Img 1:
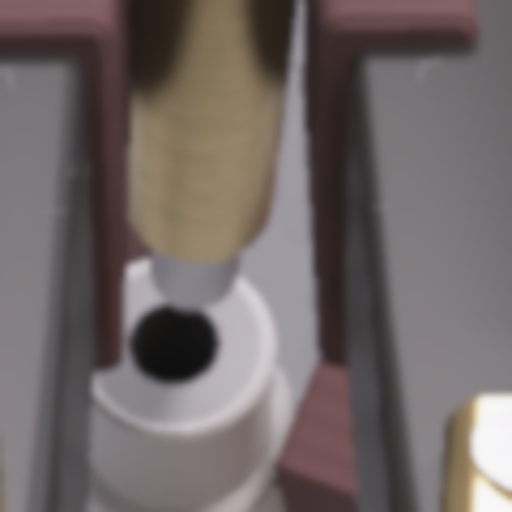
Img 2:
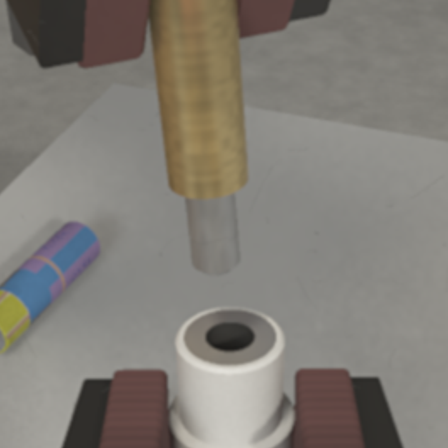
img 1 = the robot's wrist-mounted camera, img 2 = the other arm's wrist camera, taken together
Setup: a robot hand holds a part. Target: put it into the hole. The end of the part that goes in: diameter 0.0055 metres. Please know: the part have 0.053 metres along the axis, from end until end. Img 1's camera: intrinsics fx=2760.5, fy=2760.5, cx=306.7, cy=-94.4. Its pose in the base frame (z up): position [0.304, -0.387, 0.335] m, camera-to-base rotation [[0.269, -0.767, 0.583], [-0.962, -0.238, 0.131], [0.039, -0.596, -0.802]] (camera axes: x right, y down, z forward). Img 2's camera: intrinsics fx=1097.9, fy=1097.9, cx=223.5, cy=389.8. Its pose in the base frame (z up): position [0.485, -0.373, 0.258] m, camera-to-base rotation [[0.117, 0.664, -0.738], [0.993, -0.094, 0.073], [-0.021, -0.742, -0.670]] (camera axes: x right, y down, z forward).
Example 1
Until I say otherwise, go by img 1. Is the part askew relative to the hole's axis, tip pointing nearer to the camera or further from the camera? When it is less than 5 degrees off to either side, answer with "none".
none
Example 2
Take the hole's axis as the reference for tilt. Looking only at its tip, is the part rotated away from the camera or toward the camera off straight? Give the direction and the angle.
Away from the camera, 3°
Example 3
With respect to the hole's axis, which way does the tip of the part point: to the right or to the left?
left
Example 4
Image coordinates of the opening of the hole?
(174, 343)
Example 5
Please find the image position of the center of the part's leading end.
(194, 274)
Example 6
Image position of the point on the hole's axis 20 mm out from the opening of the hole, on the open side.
(167, 193)
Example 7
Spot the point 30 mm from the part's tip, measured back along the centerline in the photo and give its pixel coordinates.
(211, 34)
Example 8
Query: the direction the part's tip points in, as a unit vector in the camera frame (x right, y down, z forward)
[-0.07, 0.53, 0.85]
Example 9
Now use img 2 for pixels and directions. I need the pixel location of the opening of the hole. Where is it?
(230, 336)
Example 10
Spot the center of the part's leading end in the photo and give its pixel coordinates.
(216, 266)
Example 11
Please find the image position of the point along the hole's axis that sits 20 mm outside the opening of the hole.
(227, 189)
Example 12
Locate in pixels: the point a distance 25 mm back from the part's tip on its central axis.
(196, 52)
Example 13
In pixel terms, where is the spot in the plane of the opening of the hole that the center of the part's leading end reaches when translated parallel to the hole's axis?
(218, 338)
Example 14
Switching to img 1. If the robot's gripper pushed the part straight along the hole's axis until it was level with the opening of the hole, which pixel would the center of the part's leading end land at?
(196, 347)
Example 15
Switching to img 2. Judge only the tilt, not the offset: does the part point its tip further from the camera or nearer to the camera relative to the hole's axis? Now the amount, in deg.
nearer, 1 degree
